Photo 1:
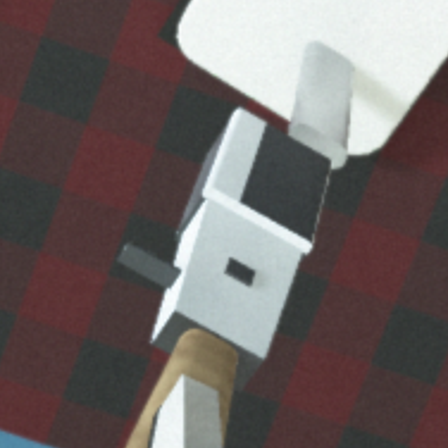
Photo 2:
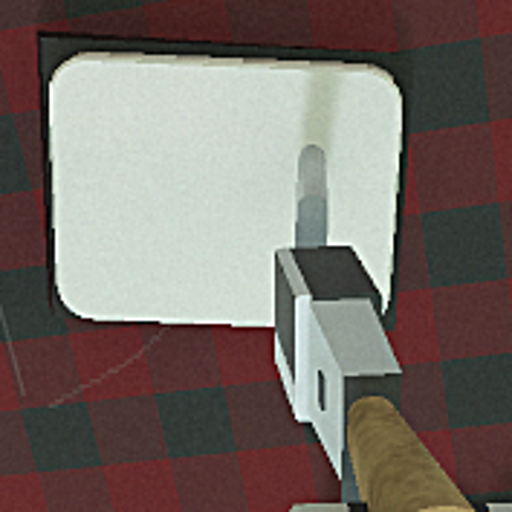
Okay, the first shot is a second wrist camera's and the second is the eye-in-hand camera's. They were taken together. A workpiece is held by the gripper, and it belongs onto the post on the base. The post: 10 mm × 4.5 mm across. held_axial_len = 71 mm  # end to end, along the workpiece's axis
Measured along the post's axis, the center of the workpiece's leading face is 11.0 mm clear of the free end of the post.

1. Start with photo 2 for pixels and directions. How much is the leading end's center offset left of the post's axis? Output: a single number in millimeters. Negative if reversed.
0
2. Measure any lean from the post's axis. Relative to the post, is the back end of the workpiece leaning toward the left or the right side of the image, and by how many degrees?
Toward the right side, 8 degrees
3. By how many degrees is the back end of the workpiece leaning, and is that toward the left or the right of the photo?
8°, toward the right.
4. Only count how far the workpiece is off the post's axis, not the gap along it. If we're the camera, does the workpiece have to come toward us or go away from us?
toward us
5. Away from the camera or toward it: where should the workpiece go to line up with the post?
Toward it
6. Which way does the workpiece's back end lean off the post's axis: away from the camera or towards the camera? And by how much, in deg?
Away, 1°
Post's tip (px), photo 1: (317, 146)
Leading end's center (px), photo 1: (269, 158)
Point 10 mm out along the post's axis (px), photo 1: (313, 177)
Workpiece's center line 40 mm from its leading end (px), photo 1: (208, 347)
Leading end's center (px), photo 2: (313, 304)
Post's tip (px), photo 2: (311, 230)
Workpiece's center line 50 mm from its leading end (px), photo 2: (388, 465)
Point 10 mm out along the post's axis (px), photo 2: (311, 250)
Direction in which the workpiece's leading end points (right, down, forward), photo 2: [-0.15, -0.45, 0.88]
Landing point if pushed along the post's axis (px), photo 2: (313, 280)
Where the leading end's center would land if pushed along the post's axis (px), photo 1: (276, 125)
